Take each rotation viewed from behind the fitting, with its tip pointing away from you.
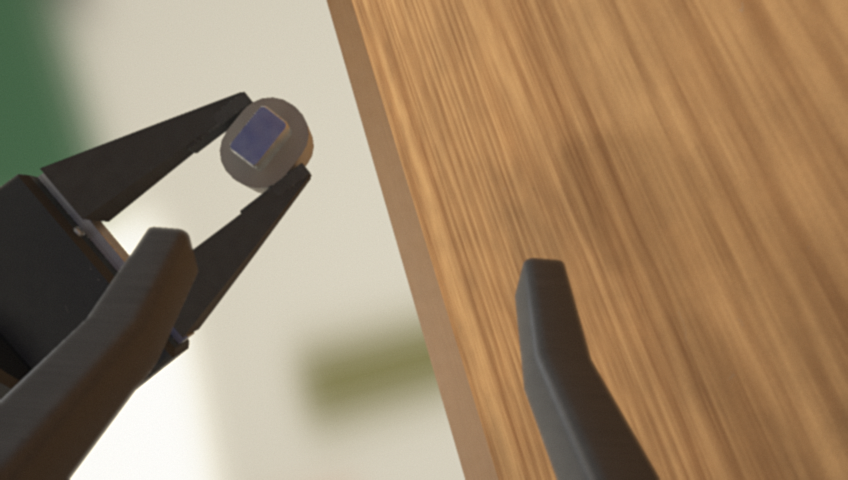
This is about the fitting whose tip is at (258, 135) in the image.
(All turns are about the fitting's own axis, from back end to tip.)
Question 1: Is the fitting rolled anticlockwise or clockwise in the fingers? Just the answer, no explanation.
clockwise
